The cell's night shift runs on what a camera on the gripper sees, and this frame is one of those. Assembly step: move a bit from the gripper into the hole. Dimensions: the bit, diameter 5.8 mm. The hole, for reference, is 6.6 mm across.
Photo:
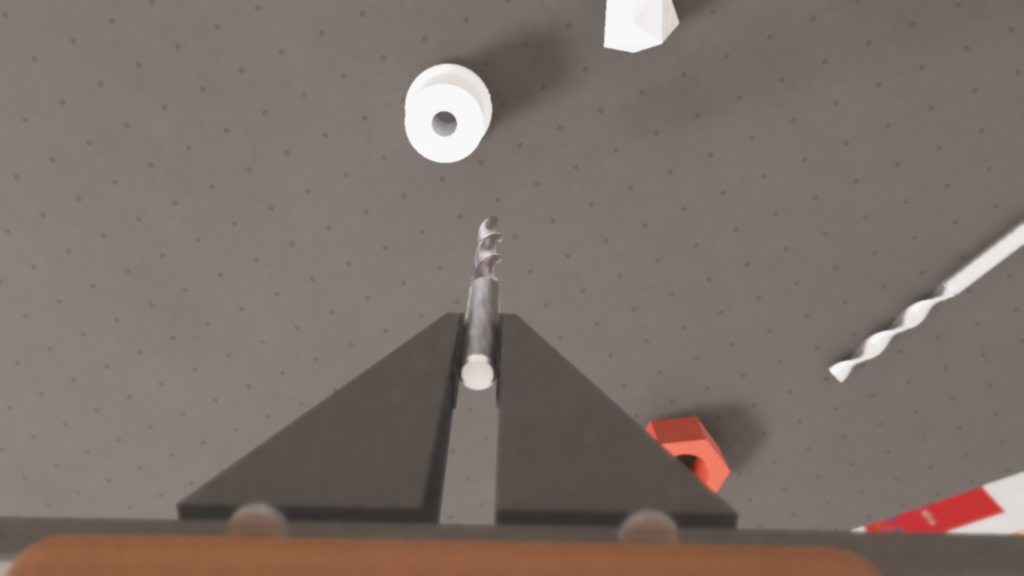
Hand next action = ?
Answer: Move the bit 1.1 cm left and 2.2 cm up in the image. Then guide it straight in.

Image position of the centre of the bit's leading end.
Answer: (491, 226)

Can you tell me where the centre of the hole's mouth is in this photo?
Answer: (444, 123)

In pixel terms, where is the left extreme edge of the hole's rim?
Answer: (430, 124)

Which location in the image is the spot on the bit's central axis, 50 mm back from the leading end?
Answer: (483, 307)

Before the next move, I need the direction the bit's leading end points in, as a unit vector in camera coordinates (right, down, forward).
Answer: [0.00, -0.36, 0.93]

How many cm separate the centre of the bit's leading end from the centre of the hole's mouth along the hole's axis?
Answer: Hard to tell when looking along the axis: roughly 0 to 2 cm. A look from the side would settle it.

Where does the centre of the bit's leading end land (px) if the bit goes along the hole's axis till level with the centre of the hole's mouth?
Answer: (491, 208)

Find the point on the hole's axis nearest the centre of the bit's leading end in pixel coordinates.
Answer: (440, 136)

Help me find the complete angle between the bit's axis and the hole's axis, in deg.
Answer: 2°
